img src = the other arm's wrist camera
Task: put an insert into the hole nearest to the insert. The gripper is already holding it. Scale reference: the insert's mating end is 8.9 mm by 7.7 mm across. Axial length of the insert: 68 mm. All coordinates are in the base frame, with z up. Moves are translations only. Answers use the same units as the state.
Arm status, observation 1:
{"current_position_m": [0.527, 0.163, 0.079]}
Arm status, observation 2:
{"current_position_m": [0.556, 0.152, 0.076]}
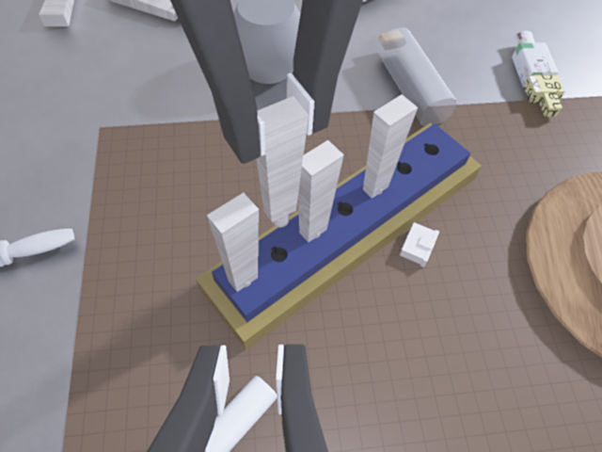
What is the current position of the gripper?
[0.556, 0.152, 0.076]

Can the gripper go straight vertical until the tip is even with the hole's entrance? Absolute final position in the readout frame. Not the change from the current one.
[0.556, 0.152, 0.046]

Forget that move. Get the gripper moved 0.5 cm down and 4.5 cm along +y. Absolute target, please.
[0.556, 0.197, 0.071]
